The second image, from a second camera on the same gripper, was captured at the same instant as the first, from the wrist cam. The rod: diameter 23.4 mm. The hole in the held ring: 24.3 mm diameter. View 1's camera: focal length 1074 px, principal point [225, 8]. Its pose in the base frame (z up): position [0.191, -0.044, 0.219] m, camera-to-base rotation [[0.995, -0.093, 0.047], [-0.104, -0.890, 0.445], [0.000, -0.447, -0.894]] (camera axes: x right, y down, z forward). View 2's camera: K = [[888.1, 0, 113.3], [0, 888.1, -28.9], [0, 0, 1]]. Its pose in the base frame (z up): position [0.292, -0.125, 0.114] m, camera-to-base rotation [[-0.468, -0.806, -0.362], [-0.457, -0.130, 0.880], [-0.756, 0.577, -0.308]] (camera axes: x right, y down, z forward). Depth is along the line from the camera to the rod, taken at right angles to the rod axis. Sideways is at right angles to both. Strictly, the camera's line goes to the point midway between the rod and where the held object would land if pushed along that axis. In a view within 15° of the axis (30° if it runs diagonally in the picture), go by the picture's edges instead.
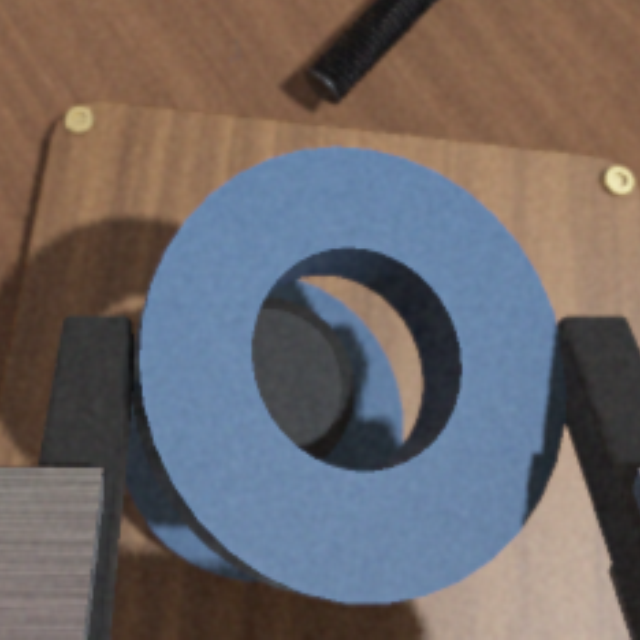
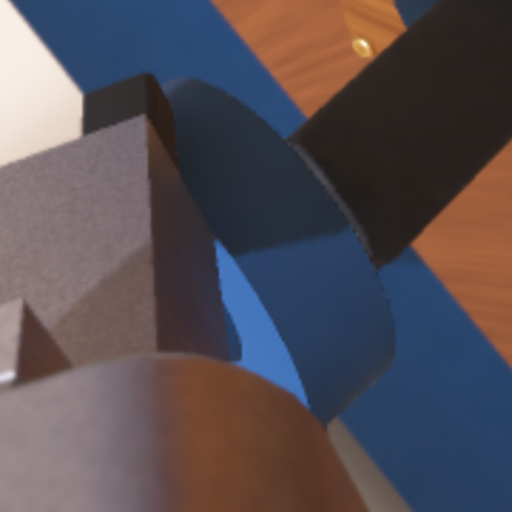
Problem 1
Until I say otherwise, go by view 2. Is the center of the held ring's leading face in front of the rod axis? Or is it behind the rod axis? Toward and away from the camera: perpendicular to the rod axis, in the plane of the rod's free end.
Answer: in front

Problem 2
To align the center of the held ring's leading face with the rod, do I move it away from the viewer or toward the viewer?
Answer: away

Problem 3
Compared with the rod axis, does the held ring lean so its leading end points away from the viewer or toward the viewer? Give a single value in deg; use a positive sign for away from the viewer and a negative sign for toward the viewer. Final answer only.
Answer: +6

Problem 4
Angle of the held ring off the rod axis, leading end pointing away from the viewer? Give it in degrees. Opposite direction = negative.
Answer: +6
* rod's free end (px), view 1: [268, 383]
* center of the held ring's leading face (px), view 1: [328, 373]
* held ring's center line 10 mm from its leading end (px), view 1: [347, 361]
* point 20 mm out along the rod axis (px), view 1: [274, 359]
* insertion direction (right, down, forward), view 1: [0.00, 0.45, 0.89]
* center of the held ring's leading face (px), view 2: [263, 223]
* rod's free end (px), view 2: [324, 211]
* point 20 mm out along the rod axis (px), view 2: [230, 302]
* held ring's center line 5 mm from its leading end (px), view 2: [237, 243]
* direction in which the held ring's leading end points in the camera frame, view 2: [0.81, -0.46, 0.37]
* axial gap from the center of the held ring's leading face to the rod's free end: 9.7 mm
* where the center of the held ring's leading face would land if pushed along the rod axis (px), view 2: [309, 180]
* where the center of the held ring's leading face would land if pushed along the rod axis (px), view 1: [321, 383]
